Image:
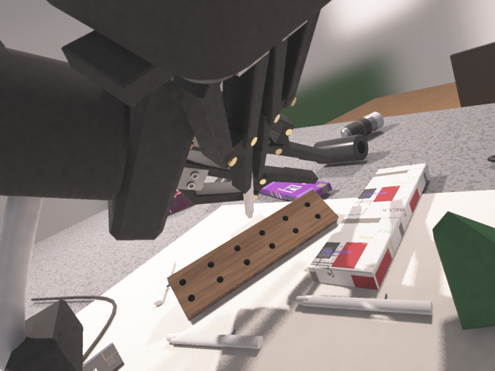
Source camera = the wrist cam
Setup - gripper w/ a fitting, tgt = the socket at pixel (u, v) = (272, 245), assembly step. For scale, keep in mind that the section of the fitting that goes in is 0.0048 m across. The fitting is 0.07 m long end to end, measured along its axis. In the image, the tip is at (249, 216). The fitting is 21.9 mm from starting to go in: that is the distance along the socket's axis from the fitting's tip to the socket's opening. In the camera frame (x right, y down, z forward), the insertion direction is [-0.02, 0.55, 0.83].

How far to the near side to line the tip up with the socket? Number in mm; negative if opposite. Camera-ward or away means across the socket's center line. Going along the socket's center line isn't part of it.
12

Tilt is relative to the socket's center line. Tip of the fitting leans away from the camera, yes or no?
No

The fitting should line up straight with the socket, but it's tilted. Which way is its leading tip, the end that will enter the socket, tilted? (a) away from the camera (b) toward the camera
b

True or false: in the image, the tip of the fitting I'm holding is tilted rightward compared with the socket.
True

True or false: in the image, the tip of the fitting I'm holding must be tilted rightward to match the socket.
False
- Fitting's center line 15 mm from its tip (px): (249, 204)
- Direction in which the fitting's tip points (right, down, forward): [0.04, 0.60, 0.80]
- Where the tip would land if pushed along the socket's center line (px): (249, 228)
